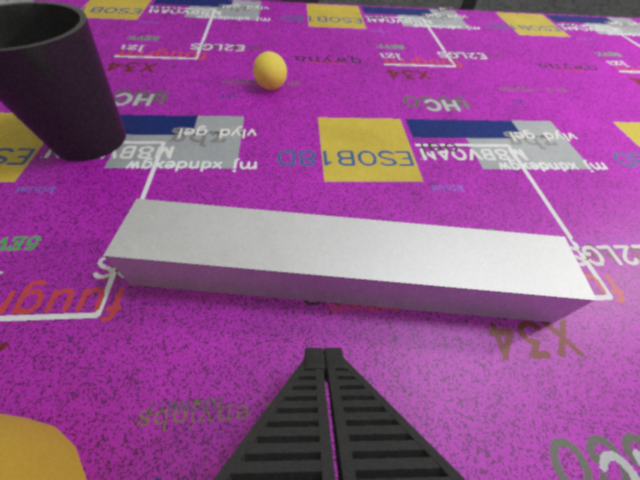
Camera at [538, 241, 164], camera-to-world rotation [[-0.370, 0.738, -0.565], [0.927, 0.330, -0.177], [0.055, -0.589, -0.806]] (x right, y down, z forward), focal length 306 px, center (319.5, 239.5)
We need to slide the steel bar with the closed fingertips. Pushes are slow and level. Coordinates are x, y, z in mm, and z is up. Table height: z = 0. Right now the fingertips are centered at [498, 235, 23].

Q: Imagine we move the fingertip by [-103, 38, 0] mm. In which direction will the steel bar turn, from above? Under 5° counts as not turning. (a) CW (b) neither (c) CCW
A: c

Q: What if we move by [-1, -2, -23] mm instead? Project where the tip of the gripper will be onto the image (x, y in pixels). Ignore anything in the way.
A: [317, 363]

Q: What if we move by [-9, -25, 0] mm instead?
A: [281, 315]

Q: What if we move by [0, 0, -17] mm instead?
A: [320, 365]

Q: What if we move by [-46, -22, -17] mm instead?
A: [314, 274]
